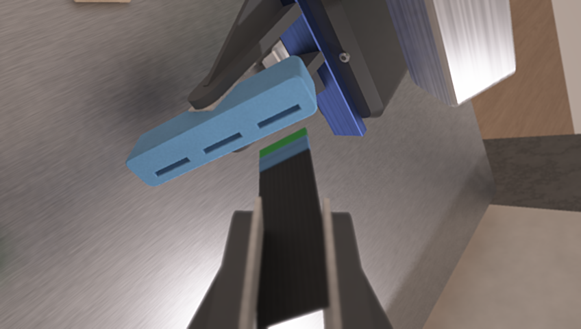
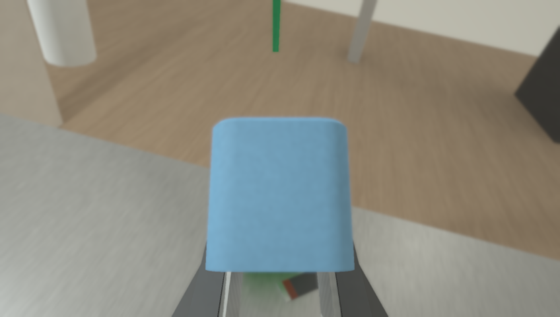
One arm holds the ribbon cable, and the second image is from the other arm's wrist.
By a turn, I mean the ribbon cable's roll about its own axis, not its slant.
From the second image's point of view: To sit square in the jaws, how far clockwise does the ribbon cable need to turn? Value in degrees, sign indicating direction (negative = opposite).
-30

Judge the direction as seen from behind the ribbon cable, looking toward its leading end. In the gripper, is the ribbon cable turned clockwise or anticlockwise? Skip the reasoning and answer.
anticlockwise

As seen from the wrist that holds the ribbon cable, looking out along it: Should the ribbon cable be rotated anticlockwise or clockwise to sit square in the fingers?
clockwise

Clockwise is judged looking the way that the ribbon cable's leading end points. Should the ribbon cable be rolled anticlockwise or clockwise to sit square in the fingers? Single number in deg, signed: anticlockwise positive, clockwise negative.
-30

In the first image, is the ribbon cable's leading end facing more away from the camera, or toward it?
away
